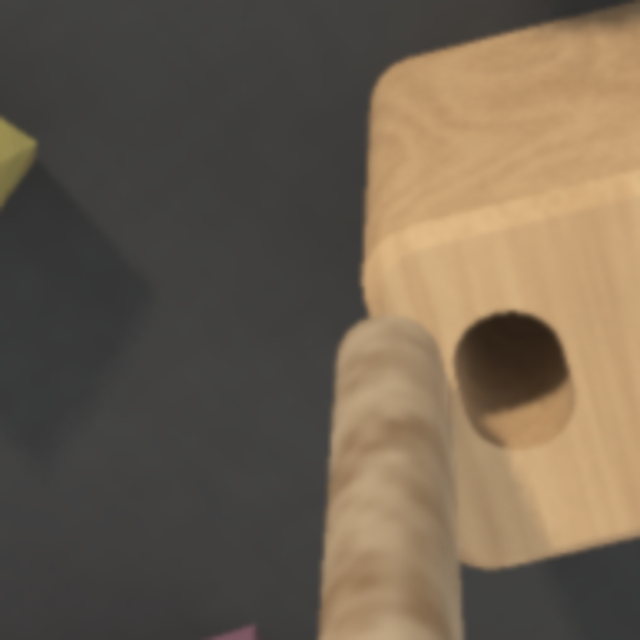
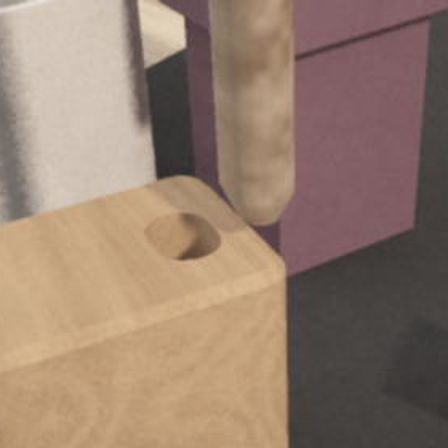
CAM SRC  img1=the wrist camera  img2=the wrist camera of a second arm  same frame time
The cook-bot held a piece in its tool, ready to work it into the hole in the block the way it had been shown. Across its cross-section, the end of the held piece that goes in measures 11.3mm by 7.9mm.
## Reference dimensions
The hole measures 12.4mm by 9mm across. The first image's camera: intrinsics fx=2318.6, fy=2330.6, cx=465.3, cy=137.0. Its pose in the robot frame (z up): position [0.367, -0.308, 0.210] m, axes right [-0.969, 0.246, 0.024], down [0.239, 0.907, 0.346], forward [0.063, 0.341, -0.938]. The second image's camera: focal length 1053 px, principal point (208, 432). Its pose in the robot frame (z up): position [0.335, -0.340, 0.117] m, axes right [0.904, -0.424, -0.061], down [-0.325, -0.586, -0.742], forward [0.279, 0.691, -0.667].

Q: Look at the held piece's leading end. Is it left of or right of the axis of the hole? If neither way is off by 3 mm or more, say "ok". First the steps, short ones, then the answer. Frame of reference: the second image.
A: Leading end at (257, 212), hole at (182, 235)
Gap along the axis ≈ 4.2 mm
Pushed straight in, it lands at (258, 240)
Its miss has a component of 75.2 px right
Scale that way ≈ 7.54 px/mm
Offset = 75.2 / 7.54 = 10.0 mm
So: Right
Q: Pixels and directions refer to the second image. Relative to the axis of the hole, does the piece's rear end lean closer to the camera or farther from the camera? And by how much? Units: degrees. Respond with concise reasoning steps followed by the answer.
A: If it were straight, the piece would be seen about 60° from end-on
It's seen about 60° from end-on
Its rear end leans 60 - 60 = 0°
So: 0 degrees
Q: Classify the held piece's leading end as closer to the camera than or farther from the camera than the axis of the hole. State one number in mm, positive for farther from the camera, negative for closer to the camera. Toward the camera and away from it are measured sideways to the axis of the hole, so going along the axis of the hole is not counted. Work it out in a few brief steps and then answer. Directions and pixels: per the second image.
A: The second image: leading end at (257, 212), hole at (182, 235)
The first image: leading end at (395, 359), hole at (514, 381)
Let g be the gap along the axis, d the offset away from the second image's camera, and s the offset to the right in the second image
s ≈ 10.0 mm
In the second image it looks 2.1 mm out along the axis: 0.86 g + 0.52 d - 0.02 s = 2.1
In the first image it looks -2.5 mm out along the axis: 0.44 g + 0.87 d - 0.23 s = -2.5
Solving: g = 4.1 mm, d = -2.3 mm
So: -2.3
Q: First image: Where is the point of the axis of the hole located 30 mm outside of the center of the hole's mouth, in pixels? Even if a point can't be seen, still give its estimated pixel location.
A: (533, 578)
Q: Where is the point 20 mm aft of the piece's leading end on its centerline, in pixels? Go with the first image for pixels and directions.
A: (394, 485)
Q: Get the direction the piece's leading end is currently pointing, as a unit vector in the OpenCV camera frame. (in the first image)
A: [-0.02, -0.35, 0.94]
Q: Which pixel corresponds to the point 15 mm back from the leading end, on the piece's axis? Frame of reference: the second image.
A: (253, 101)
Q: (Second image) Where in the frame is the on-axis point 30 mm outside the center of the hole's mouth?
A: (162, 9)
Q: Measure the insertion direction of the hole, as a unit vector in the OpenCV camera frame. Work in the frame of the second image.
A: [0.06, 0.74, 0.67]
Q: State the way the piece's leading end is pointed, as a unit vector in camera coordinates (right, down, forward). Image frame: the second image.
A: [0.06, 0.74, 0.67]
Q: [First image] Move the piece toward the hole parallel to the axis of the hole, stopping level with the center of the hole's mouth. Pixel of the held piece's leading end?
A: (395, 336)
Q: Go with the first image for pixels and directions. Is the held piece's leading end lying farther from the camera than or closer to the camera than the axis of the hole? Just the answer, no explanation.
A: Closer
